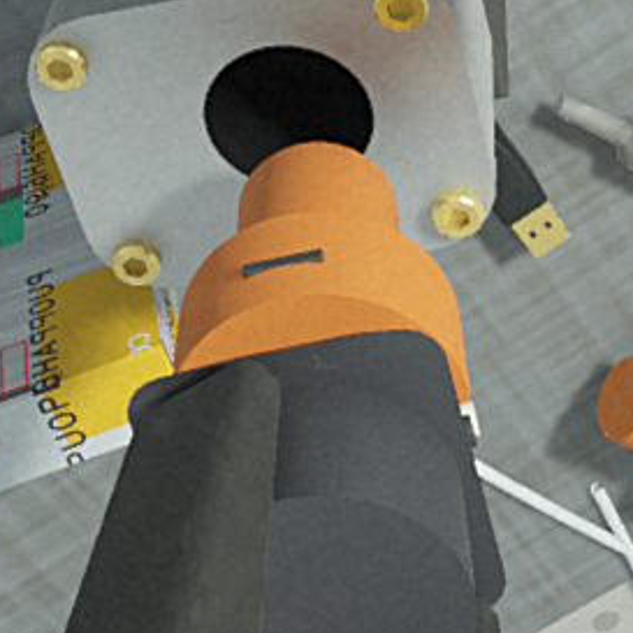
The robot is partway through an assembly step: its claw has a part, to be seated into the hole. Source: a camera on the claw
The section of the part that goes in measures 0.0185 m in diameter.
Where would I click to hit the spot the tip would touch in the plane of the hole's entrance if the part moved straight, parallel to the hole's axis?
[324, 155]

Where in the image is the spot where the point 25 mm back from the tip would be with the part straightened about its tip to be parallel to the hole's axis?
[299, 355]

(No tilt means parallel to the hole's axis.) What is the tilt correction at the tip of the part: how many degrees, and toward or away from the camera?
6.3° toward the camera

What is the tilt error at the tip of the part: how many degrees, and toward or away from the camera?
6.3° away from the camera

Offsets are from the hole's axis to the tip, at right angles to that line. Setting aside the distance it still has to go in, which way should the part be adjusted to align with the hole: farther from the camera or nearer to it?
Nearer

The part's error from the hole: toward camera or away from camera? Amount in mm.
Away from camera, 4.7 mm.

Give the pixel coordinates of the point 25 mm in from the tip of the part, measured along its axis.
[319, 336]

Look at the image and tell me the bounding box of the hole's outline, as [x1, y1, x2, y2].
[203, 45, 373, 187]

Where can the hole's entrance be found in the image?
[288, 118]

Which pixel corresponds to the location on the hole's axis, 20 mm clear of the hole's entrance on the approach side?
[271, 220]

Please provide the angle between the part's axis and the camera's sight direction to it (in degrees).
31.5 degrees

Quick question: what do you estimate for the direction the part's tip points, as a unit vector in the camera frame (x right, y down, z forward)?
[0.02, -0.41, 0.91]

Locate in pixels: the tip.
[317, 208]

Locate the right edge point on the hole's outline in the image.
[373, 130]

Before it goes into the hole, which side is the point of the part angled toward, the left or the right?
It's angled toward the left.

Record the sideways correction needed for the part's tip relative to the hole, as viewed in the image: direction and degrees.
Right, 3.9°

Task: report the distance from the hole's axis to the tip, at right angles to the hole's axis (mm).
6.8 mm
